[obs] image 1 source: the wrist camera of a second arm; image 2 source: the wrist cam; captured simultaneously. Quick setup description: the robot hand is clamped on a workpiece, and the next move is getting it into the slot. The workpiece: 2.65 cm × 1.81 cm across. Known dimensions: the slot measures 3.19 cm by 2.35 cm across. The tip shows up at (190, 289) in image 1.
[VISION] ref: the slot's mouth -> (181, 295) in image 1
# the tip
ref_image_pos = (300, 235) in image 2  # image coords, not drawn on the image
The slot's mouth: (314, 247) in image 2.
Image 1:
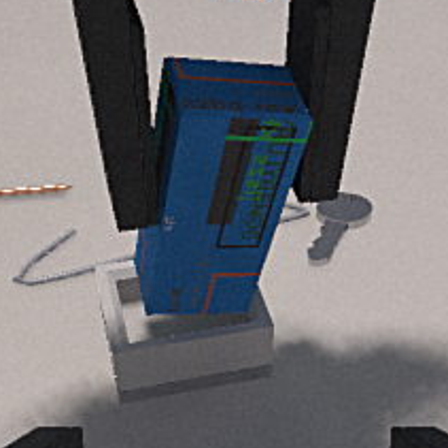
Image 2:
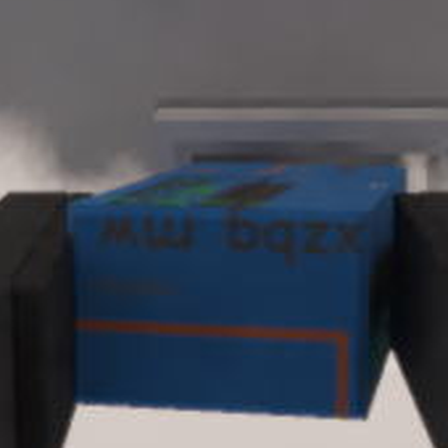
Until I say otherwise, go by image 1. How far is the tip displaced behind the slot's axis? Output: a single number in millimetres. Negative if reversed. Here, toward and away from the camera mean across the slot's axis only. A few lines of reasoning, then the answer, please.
Image 1: tip at (190, 289), slot at (181, 295)
Image 2: tip at (300, 235), slot at (314, 247)
Let g be the gap along the axis, d the offset away from image 1's camera, and s the offset to the right in image 1
s ≈ 2.3 mm
In image 1 it looks 1.3 mm out along the axis: 0.73 g + 0.69 d - 0.01 s = 1.3
In image 2 it looks -1.9 mm out along the axis: 0.22 g + 0.86 d - 0.45 s = -1.9
Solving: g = 3.6 mm, d = -1.9 mm
Answer: -1.9
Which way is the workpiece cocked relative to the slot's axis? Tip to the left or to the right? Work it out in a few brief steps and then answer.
Tip at (190, 289)
50 mm back along its center line: (232, 113)
If it were straight, that would be at (181, 103)
The difference has a component of 49.7 px to the right
At about 4.95 px/mm, that's 49.7 / 4.95 = 10.0 mm
Its back end leans asin(10.0 / 50) = 12° that way, so its tip points to the left
Answer: left
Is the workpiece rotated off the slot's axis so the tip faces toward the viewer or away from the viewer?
away
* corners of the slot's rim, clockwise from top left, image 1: (114, 274), (229, 256), (251, 316), (128, 337)
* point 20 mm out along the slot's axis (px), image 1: (177, 233)
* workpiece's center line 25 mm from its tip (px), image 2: (269, 262)
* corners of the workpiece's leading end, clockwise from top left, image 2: (204, 168), (400, 173), (398, 303), (204, 295)
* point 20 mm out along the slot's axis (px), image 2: (325, 283)
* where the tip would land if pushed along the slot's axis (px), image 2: (299, 230)
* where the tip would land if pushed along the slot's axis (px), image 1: (190, 299)
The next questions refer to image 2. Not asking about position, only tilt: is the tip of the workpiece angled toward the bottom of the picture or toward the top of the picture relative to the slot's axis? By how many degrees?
5° down
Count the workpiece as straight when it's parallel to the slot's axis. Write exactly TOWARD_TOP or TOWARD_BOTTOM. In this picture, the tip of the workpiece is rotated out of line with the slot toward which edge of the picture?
TOWARD_BOTTOM
